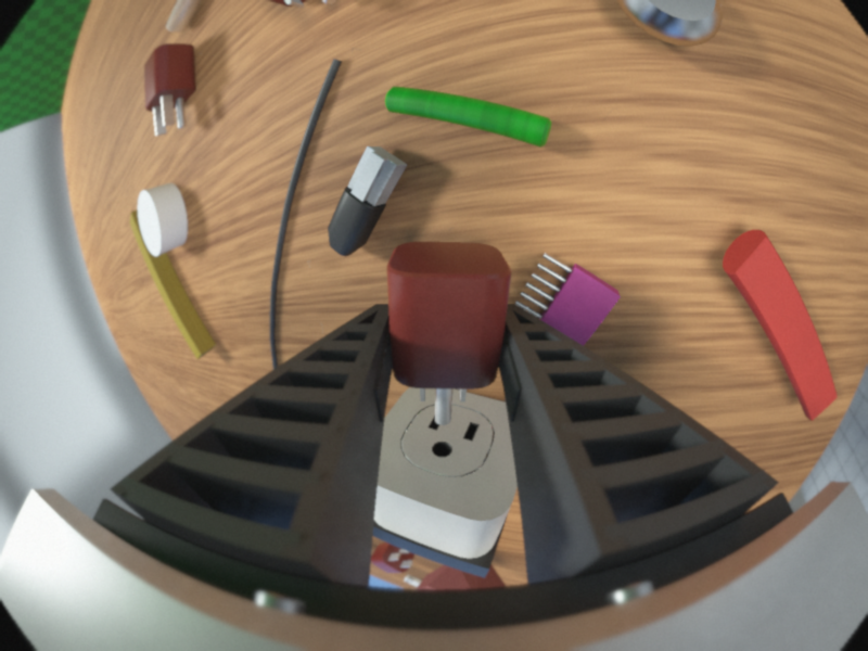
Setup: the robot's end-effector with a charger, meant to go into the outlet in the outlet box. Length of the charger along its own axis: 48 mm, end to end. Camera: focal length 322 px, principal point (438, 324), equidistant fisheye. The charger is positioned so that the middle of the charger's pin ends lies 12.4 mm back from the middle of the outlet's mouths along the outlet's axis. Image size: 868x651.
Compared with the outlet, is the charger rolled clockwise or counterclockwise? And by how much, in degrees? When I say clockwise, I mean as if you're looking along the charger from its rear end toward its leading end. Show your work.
Across its leading end, its midline runs from (420, 406) to (465, 407)
Matched to the outlet, that would run from (422, 400) to (464, 413)
So it's rolled about 22° counterclockwise
Answer: 22 degrees counterclockwise
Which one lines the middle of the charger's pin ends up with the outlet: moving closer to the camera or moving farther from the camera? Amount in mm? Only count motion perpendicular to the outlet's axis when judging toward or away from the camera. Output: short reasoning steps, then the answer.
Leading end at (442, 406), outlet at (448, 436)
Gap along the axis ≈ 12.4 mm
Pushed straight in, it lands at (441, 432)
Its miss has a component of 3.7 px farther from the camera
Scale that way ≈ 2.23 px/mm
Offset = 3.7 / 2.23 = 1.7 mm
Answer: 1.7 mm closer
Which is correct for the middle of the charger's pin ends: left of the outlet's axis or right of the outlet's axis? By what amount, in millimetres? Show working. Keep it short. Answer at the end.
Leading end at (442, 406), outlet at (448, 436)
Gap along the axis ≈ 12.4 mm
Pushed straight in, it lands at (441, 432)
Its miss has a component of 7.2 px left
Scale that way ≈ 2.99 px/mm
Offset = 7.2 / 2.99 = 2.4 mm
Answer: 2.4 mm left
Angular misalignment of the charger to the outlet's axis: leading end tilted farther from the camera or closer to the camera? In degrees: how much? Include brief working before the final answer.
Leading end at (442, 406)
30 mm back along its center line: (446, 323)
If it were straight, that would be at (446, 323)
The difference has a component of 0.0 px farther from the camera
At about 1.92 px/mm, that's 0.0 / 1.92 = 0.0 mm
Its rear end leans asin(0.0 / 30) = 0° that way
Answer: 0 degrees
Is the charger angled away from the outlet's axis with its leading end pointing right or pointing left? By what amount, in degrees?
0 degrees
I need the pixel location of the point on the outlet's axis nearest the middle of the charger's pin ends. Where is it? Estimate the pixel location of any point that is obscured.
(450, 411)
